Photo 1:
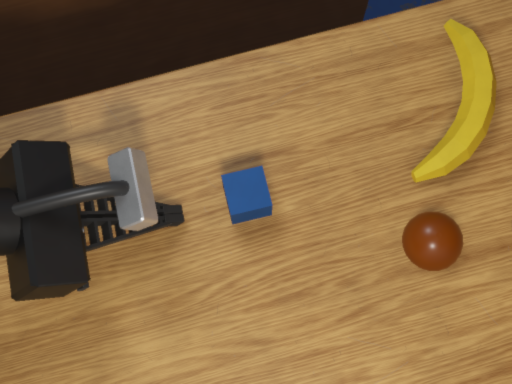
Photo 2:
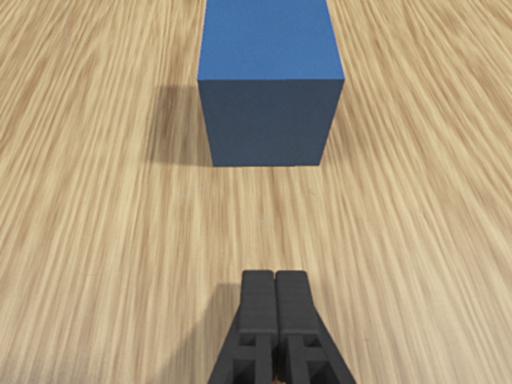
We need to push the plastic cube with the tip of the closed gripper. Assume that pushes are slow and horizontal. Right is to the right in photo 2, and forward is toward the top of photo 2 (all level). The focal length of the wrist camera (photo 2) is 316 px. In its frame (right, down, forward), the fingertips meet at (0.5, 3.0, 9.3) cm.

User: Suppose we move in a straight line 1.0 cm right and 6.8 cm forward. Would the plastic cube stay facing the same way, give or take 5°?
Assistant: No.
